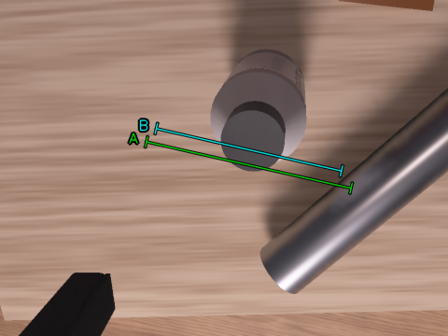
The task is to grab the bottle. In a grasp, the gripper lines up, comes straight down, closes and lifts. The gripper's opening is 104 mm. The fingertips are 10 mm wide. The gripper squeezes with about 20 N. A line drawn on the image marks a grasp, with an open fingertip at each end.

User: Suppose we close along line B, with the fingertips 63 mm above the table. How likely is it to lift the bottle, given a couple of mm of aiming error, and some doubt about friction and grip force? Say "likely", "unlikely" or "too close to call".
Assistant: unlikely
